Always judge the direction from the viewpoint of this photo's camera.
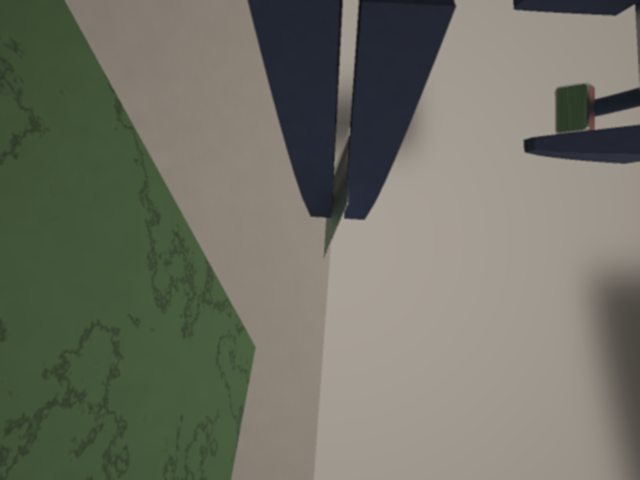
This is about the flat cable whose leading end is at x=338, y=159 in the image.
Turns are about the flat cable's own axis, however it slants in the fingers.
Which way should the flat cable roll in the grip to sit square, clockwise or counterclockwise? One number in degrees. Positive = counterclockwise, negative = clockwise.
13
